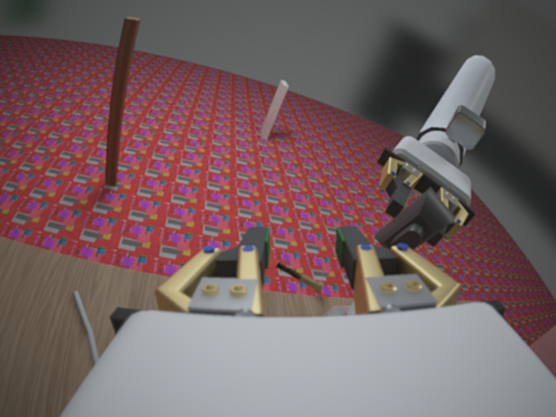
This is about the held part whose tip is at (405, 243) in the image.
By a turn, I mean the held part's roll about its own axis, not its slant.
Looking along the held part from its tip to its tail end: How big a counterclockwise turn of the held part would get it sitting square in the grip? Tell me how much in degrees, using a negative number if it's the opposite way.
13
